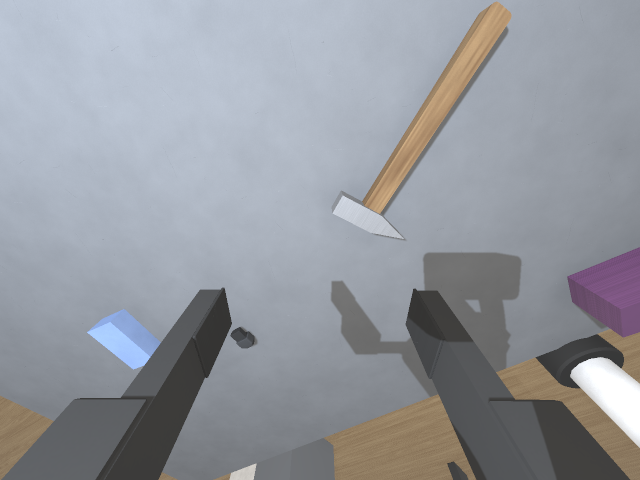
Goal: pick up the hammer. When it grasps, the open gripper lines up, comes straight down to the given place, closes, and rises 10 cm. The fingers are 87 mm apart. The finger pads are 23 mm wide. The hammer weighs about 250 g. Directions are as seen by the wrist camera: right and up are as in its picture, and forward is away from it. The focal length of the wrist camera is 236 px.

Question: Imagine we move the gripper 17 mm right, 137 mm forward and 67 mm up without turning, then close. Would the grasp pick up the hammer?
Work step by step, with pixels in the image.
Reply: Open fingertips: (294, 207) and (376, 207)
Their height above the table: 8 mm
Way in: a finger hits the hammer at (378, 214).
Answer: No

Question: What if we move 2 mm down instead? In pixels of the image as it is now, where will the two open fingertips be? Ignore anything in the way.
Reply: (228, 310) and (409, 311)

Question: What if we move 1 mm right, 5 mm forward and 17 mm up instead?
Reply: (234, 269) and (406, 270)
